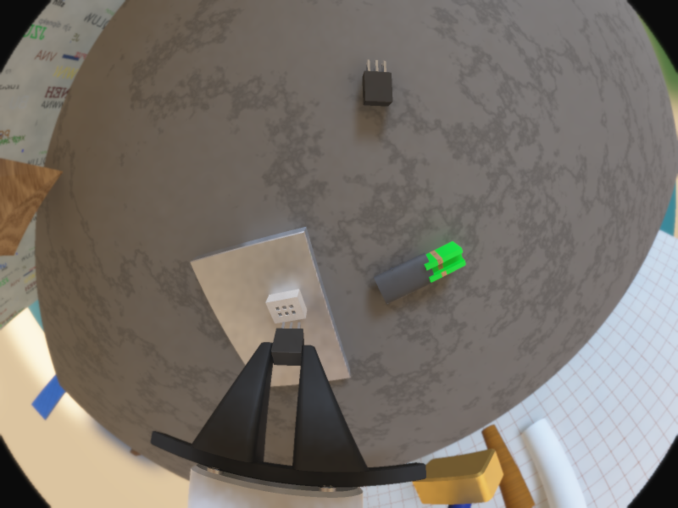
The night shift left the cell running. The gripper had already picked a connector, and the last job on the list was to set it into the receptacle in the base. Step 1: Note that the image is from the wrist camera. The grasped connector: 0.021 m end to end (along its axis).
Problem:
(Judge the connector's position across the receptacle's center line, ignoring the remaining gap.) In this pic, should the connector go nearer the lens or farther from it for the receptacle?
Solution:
Nearer
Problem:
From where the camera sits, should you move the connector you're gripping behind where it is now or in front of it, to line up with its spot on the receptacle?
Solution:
In front
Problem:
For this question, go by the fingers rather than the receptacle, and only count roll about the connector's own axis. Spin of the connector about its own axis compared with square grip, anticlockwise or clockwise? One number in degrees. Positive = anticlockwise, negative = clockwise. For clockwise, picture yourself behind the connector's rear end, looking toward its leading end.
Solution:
0.0
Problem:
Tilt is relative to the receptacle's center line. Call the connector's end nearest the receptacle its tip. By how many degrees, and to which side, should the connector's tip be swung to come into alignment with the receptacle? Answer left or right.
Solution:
2.8 degrees, right
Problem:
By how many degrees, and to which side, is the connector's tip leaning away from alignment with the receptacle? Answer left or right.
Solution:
2.8 degrees, left
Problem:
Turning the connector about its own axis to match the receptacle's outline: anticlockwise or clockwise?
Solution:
anticlockwise
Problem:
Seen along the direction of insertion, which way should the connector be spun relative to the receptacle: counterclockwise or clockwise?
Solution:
It should be spun counterclockwise.
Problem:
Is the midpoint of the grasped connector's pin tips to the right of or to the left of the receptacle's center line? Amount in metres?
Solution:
0.005 m right
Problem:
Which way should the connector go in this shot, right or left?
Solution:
It should go left.
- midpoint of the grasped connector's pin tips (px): x=291, y=326
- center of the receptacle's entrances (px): x=285, y=310
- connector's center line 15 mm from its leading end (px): x=288, y=349
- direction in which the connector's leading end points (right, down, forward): [-0.07, -0.37, 0.93]
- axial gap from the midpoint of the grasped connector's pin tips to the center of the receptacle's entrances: 0.008 m
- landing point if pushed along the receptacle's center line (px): x=294, y=315
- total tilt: 2.9°
